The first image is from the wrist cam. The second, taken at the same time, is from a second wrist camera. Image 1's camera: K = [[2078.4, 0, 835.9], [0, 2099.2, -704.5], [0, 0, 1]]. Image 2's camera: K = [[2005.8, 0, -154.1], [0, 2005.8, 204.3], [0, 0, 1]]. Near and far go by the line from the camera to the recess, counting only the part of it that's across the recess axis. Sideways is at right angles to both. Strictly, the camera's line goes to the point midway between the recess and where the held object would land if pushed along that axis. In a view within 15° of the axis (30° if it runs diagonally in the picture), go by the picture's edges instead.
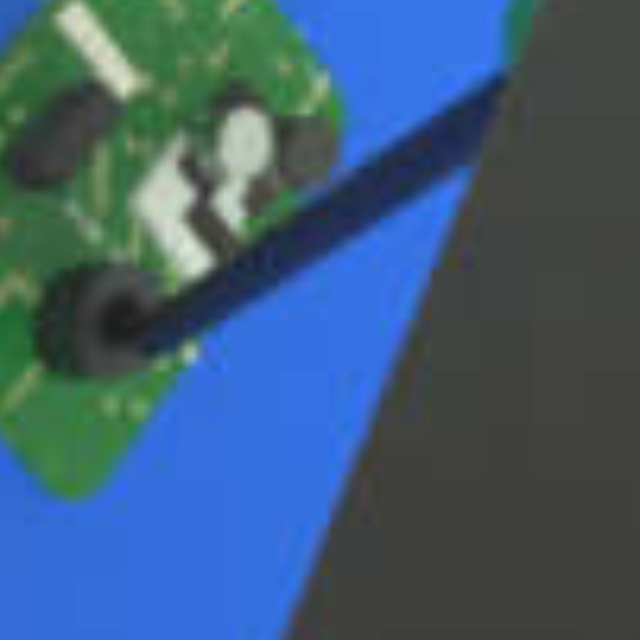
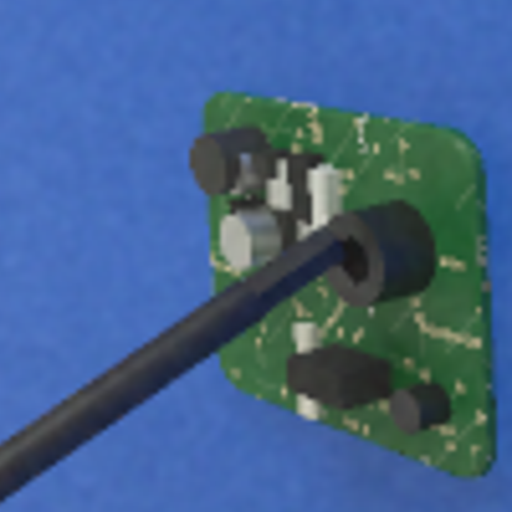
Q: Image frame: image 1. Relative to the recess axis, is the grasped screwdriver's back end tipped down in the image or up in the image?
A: up

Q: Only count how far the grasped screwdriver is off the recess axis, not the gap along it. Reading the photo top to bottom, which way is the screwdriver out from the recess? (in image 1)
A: Toward the bottom

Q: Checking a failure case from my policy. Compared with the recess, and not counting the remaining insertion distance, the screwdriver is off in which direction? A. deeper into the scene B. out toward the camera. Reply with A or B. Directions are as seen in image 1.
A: A

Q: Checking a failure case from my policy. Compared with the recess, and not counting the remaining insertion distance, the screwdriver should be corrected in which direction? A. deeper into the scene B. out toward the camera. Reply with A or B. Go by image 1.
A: B

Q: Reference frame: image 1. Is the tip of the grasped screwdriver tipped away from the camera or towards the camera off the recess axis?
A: away

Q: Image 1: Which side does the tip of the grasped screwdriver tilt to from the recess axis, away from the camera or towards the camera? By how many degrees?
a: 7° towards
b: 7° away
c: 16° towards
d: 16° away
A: d
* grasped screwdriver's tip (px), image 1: [152, 337]
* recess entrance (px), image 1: [122, 320]
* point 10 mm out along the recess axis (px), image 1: [199, 319]
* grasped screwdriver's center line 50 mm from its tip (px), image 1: [438, 148]
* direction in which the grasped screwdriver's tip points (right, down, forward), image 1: [-0.59, 0.55, 0.59]
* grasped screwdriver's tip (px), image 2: [331, 242]
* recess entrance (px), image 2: [351, 259]
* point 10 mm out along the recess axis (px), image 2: [262, 281]
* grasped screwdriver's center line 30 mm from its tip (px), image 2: [77, 419]
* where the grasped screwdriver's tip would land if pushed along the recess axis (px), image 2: [350, 238]
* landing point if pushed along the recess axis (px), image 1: [136, 337]
